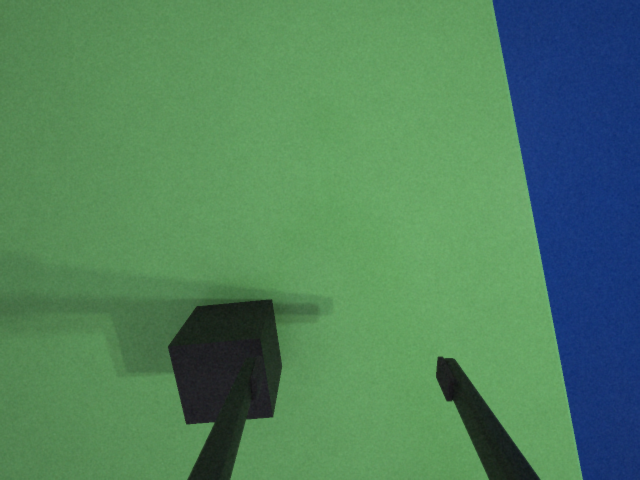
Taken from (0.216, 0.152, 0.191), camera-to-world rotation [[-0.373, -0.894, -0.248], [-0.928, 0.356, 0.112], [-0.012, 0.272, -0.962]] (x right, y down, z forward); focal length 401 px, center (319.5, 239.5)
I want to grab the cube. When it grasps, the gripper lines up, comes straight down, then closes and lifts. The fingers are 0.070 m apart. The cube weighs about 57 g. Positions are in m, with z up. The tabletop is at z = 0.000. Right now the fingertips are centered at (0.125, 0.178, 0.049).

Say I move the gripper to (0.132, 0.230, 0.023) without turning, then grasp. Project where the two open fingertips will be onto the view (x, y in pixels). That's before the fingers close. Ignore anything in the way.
(166, 359) and (312, 360)

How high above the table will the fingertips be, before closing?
0.023 m

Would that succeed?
Yes
